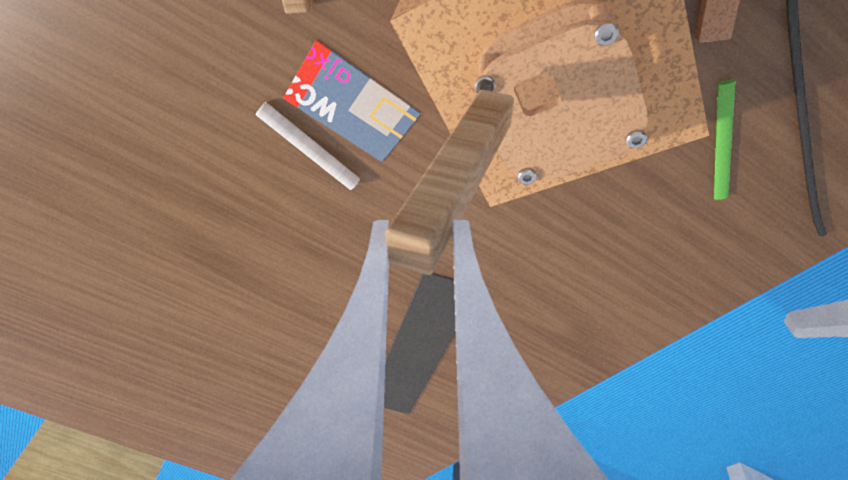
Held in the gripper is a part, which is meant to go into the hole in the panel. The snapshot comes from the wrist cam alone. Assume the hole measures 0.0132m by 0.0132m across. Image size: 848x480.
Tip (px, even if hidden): (495, 108)
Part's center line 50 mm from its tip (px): (439, 201)
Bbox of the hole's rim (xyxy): [511, 69, 563, 118]
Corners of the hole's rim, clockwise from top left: (511, 85), (550, 69), (563, 103), (525, 118)
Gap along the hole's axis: 12 mm
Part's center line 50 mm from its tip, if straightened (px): (494, 205)
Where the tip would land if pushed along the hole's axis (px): (495, 91)

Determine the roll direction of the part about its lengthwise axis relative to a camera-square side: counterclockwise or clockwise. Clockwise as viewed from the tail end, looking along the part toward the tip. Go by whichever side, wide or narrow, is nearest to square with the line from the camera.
Counterclockwise

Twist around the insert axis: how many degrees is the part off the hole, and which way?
28°, clockwise

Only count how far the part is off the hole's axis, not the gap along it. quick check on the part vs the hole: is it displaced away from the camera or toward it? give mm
toward the camera, 3 mm

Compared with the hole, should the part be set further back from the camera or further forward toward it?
Further back
